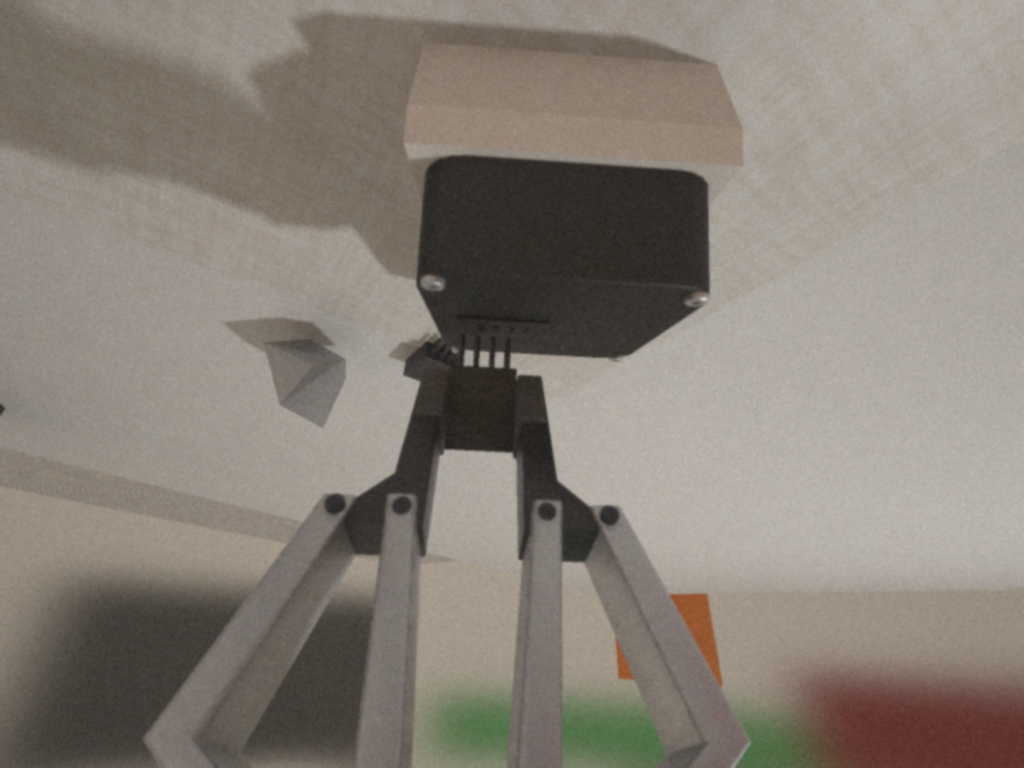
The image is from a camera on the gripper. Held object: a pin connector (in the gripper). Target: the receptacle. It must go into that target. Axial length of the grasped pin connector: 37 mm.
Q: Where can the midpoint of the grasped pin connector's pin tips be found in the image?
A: [485, 338]
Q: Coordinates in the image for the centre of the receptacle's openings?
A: [503, 329]
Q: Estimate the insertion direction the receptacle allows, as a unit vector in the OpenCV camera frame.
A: [0.05, -0.99, 0.14]
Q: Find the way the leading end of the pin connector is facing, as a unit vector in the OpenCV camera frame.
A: [0.05, -0.99, 0.14]
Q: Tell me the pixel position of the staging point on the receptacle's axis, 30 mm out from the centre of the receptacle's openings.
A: [498, 417]
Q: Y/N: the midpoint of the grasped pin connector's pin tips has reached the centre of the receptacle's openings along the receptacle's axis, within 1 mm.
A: No
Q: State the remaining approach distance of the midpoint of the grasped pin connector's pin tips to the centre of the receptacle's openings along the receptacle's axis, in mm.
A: 4.1 mm
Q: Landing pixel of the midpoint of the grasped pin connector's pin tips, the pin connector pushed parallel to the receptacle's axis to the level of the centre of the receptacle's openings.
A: [486, 326]
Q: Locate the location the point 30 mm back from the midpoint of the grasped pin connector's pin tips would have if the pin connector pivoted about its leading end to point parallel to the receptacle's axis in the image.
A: [480, 428]
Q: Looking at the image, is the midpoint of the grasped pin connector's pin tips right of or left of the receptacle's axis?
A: Left
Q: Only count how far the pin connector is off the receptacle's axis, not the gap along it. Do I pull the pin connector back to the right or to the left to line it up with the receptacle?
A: right
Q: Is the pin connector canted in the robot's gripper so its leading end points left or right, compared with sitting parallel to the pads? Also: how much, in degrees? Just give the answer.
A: Left, 0.1 deg
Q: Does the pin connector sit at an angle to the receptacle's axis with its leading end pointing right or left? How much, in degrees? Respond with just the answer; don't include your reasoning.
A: 0.0 deg
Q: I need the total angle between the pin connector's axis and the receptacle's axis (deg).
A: 0.0 deg
